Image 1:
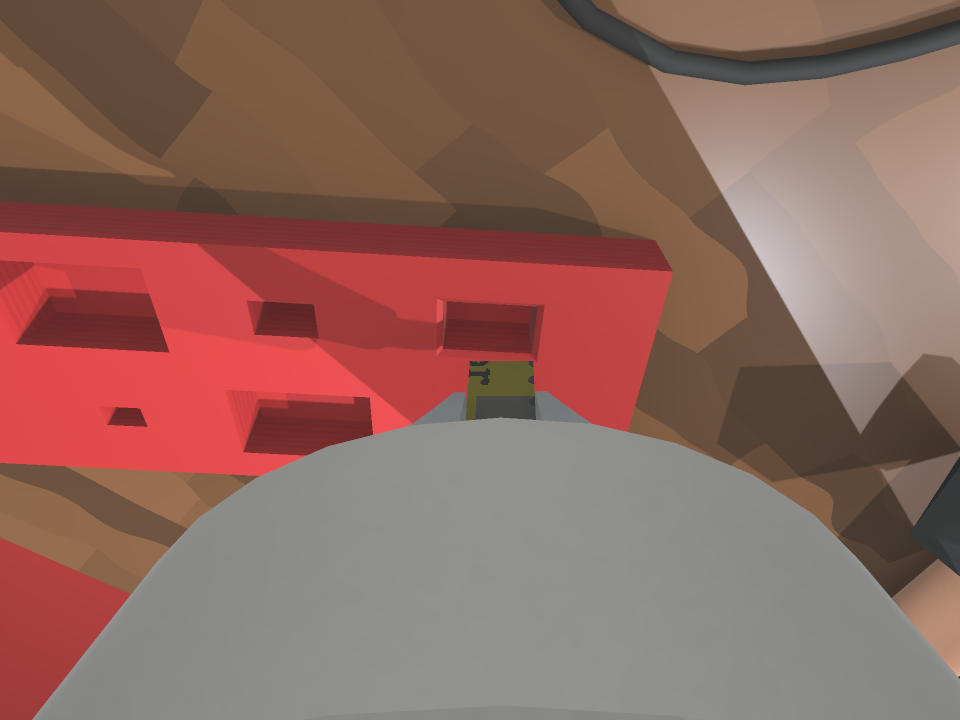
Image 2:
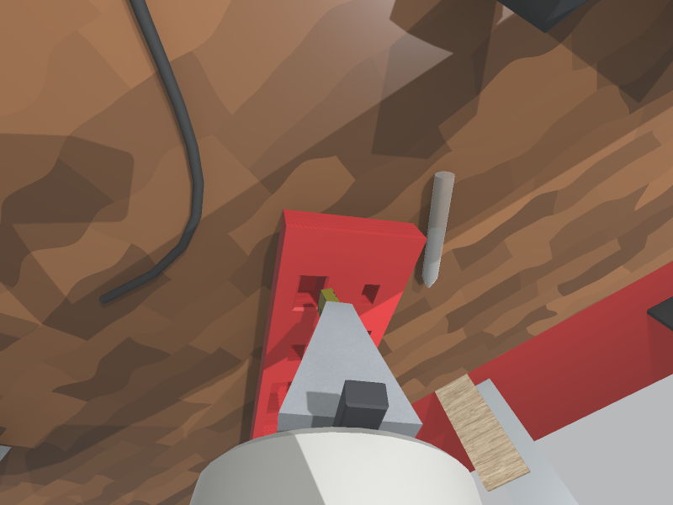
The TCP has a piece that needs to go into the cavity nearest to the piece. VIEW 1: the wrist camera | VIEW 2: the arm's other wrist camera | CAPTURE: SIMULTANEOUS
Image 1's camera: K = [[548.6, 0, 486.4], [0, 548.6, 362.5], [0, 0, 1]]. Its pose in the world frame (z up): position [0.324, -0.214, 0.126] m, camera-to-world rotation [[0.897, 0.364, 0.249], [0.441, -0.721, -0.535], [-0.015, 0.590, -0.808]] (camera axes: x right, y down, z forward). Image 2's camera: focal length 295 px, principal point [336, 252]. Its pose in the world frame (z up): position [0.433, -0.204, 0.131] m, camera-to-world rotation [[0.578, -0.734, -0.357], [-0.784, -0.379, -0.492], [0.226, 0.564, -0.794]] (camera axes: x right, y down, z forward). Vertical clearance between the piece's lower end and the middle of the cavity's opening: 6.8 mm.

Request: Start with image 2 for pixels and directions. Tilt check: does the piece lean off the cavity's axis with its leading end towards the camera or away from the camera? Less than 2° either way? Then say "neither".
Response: Towards
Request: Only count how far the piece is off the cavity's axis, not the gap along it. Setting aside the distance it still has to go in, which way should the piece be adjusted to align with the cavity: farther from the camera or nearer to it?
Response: Farther
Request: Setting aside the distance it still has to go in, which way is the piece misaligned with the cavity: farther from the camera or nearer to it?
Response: Nearer
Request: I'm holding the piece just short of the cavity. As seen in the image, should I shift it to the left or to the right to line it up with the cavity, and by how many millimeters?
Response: To the left, 6.0 mm
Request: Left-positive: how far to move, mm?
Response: 6.0 mm
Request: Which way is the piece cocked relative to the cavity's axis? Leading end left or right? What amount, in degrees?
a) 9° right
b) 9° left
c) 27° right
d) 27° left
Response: b
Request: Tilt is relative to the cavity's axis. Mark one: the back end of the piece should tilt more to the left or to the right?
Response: left
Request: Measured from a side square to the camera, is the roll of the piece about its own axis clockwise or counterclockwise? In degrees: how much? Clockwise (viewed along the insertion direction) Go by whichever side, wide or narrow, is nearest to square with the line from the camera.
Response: 27° clockwise
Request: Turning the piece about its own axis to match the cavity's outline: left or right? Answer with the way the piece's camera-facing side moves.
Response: Right
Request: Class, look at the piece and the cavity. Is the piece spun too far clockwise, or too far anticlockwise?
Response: anticlockwise
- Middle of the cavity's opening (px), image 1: [488, 331]
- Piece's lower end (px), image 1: [501, 366]
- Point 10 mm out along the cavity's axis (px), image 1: [488, 355]
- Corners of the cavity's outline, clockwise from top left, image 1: [442, 304], [538, 309], [532, 356], [442, 352]
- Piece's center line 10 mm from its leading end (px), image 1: [501, 400]
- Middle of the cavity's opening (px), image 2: [310, 294]
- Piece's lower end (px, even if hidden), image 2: [323, 298]
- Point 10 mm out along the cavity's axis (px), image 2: [313, 307]
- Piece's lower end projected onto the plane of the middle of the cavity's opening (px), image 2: [321, 289]
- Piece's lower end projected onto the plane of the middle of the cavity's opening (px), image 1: [501, 350]
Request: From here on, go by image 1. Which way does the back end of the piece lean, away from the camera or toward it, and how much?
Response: Away from the camera, 10 degrees.
